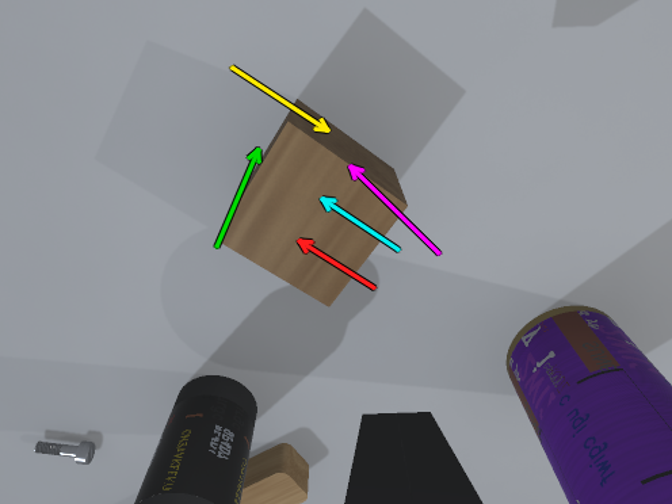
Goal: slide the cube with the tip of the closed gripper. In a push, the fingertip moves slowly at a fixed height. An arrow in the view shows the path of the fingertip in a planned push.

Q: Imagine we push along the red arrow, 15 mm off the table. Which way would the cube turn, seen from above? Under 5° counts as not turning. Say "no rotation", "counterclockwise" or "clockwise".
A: clockwise

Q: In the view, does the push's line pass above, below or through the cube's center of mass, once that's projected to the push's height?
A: Below it

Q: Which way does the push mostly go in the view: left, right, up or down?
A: left
